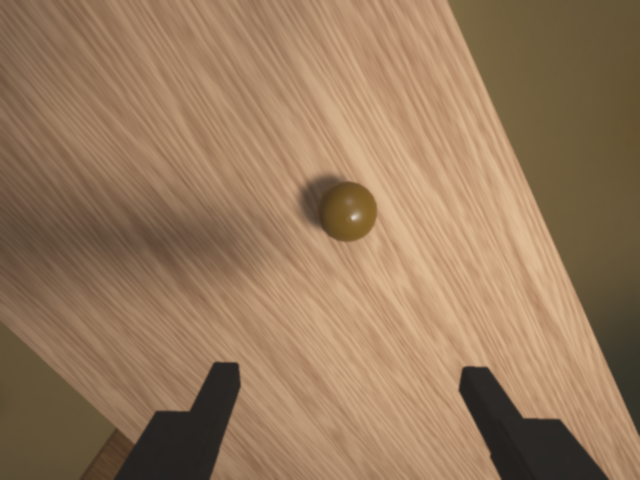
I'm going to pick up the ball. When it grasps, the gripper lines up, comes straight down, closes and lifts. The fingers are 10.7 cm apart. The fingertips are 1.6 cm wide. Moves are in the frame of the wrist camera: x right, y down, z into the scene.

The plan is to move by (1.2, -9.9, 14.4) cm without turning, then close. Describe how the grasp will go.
It's held firmly, and lifts cleanly.
